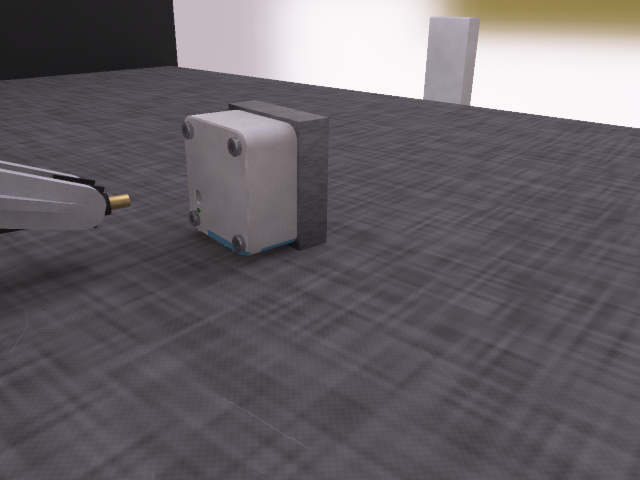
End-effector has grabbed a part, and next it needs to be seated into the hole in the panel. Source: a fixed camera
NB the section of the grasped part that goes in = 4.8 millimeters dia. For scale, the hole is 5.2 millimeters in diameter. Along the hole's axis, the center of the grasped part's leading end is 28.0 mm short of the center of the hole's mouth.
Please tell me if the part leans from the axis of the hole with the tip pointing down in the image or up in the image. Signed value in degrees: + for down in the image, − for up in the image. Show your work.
Tip at [128, 200]
10 mm back along its center line: [100, 205]
If it were straight, that would be at [101, 206]
The difference has a component of 1.2 px up in the image
At about 2.85 px/mm, that's 1.2 / 2.85 = 0.4 mm
Its tail end leans asin(0.4 / 10) = 2° that way, so its tip points down in the image
So: 2
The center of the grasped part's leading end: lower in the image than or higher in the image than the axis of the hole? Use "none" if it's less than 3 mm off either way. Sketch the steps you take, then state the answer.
Tip at [128, 200], hole at [198, 196]
Gap along the axis ≈ 28.0 mm
Pushed straight in, it lands at [197, 186]
Its miss has a component of 10.7 px up in the image
Scale that way ≈ 2.55 px/mm
Offset = 10.7 / 2.55 = 4.2 mm
So: Higher
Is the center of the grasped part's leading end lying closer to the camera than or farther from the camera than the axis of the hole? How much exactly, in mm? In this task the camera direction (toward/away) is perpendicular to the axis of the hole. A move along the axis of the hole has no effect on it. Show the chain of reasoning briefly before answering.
Tip at [128, 200], hole at [198, 196]
Gap along the axis ≈ 28.0 mm
Pushed straight in, it lands at [197, 186]
Its miss has a component of 1.5 px closer to the camera
Scale that way ≈ 1.15 px/mm
Offset = 1.5 / 1.15 = 1.3 mm
So: Closer, 1.3 mm
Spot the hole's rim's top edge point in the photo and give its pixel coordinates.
[196, 190]
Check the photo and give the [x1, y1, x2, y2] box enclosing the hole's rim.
[194, 190, 201, 203]
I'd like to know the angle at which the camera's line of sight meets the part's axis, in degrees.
78 degrees
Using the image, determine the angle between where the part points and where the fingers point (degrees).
20 degrees
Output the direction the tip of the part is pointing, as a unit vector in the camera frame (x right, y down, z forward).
[0.84, -0.20, 0.50]
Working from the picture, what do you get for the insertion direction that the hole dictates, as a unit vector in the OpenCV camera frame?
[0.76, -0.24, 0.60]
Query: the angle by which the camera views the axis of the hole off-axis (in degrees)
64 degrees
